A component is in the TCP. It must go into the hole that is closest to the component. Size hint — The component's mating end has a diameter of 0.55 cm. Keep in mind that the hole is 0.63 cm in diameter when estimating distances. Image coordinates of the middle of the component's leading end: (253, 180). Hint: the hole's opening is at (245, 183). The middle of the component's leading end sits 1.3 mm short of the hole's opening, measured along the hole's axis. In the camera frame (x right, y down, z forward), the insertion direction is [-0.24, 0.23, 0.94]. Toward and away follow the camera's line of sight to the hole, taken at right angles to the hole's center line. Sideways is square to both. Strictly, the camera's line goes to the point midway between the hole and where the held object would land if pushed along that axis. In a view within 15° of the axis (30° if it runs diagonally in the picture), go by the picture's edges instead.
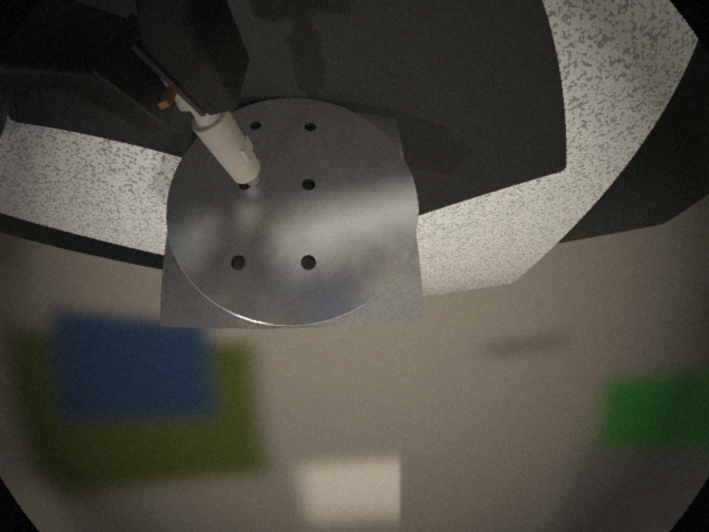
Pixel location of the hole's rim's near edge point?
(246, 189)
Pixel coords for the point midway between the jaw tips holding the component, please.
(192, 93)
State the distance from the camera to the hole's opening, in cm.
12.1 cm
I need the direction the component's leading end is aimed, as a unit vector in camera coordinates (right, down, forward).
[0.00, 0.19, 0.98]
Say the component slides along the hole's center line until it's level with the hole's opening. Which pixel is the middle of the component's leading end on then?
(253, 182)
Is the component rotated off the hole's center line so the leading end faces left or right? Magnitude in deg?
right, 14°
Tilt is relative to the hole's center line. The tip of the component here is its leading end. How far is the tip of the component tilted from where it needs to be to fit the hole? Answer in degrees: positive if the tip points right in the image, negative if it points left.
+14°
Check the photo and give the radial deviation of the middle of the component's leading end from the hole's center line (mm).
4.0 mm
